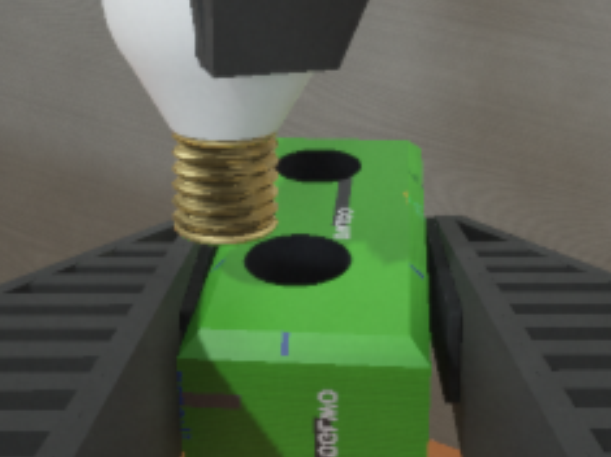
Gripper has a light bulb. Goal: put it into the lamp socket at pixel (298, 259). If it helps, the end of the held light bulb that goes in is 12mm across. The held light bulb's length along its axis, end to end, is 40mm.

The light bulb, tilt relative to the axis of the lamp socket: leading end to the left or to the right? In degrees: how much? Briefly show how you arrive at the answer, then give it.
Leading end at (225, 227)
10 mm back along its center line: (225, 143)
If it were straight, that would be at (222, 146)
The difference has a component of 2.9 px to the right
At about 9.1 px/mm, that's 2.9 / 9.1 = 0.3 mm
Its rear end leans asin(0.3 / 10) = 2° that way, so its leading end points to the left
Answer: left, 2°
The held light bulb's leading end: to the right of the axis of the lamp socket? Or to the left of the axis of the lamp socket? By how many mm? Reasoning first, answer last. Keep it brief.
Leading end at (225, 227), lamp socket at (298, 259)
Gap along the axis ≈ 7.8 mm
Pushed straight in, it lands at (228, 287)
Its miss has a component of 70.3 px to the left
Scale that way ≈ 8.38 px/mm
Offset = 70.3 / 8.38 = 8.4 mm
Answer: left, 8.4 mm
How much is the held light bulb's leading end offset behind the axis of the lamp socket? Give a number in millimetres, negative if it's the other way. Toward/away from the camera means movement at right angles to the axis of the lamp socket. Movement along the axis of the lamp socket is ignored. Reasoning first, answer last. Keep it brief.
Leading end at (225, 227), lamp socket at (298, 259)
Gap along the axis ≈ 7.8 mm
Pushed straight in, it lands at (228, 287)
Its miss has a component of 25.5 px toward the viewer
Scale that way ≈ 4.18 px/mm
Offset = 25.5 / 4.18 = 6.1 mm
Answer: -6.1
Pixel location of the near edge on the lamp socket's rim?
(300, 286)
